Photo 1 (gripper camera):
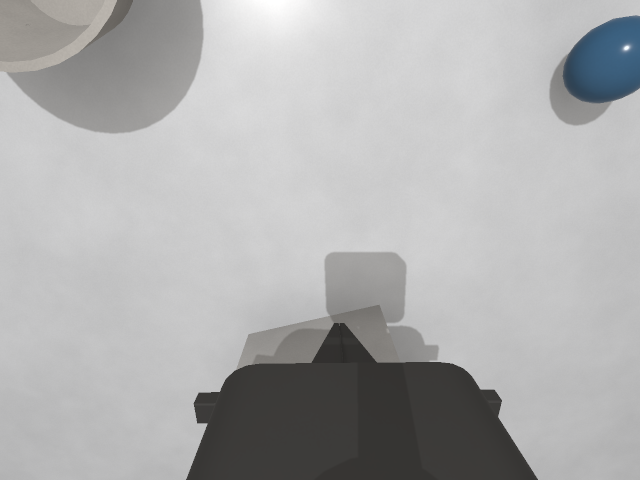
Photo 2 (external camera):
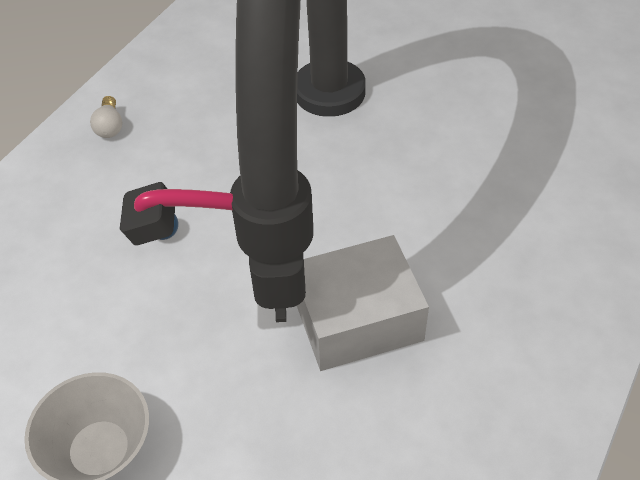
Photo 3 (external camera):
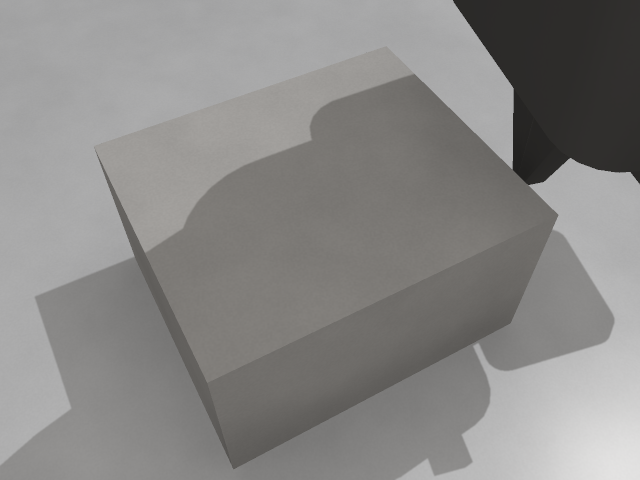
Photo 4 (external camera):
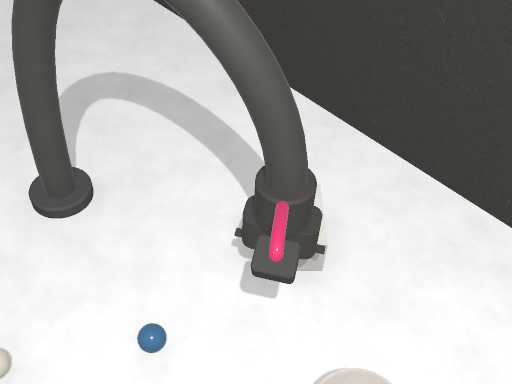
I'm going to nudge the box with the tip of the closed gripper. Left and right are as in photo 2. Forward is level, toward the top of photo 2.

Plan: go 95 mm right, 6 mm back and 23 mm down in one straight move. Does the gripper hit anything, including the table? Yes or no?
Yes
